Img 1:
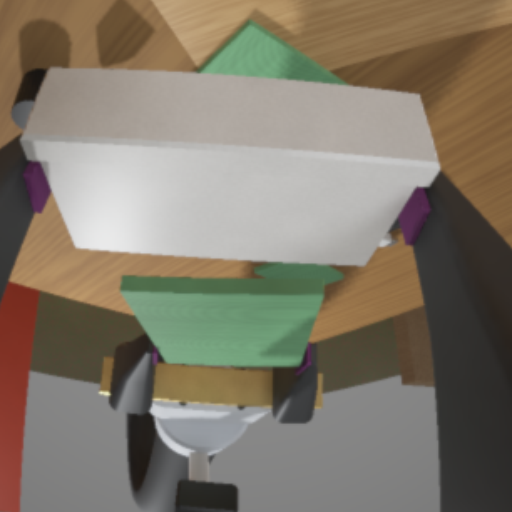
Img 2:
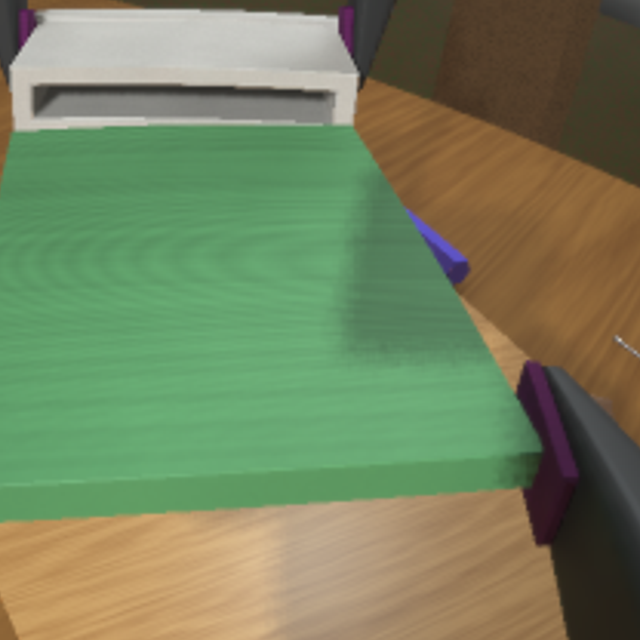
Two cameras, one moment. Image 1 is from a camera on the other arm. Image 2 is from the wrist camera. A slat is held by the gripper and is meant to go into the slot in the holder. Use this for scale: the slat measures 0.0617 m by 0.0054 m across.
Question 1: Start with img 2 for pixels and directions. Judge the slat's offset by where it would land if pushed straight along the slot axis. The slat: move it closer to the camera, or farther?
Farther
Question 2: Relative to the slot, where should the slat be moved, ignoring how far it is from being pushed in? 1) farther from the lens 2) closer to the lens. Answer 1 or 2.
1
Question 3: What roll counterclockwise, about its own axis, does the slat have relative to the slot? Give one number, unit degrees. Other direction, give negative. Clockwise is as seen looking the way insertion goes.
0.0
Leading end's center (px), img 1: x=220, y=285
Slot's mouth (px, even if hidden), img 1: x=222, y=230
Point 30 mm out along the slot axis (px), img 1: x=217, y=279
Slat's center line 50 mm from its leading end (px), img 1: x=228, y=335
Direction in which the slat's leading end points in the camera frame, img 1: [-0.05, -0.56, -0.83]
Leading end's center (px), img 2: x=184, y=137
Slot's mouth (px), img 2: x=183, y=102
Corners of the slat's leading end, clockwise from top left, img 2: x=11, y=131, x=351, y=124, x=348, y=150, x=13, y=158
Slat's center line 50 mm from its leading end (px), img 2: x=215, y=281
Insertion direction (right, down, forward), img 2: [-0.03, -0.67, 0.74]
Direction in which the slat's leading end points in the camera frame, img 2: [-0.14, -0.67, 0.73]
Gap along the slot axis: 27.5 mm
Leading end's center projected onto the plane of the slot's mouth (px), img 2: x=187, y=88
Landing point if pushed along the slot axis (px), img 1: x=225, y=242
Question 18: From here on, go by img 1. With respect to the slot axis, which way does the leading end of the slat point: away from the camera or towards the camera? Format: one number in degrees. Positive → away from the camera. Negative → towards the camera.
-0.7
